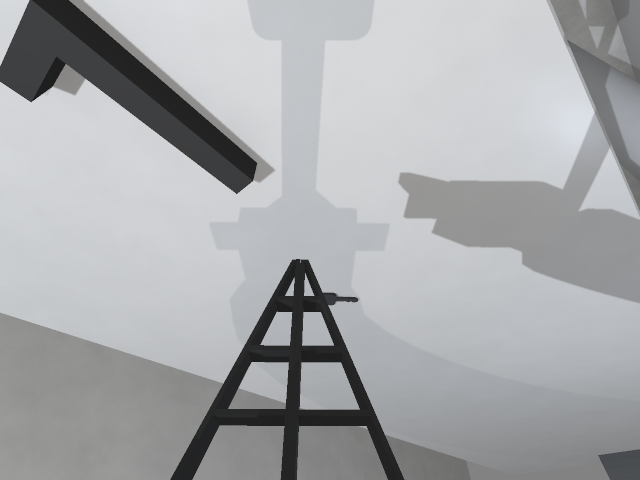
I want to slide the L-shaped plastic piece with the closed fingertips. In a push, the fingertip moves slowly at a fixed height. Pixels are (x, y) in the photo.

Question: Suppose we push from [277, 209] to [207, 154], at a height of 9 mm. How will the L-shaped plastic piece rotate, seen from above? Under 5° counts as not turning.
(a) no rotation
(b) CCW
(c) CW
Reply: a
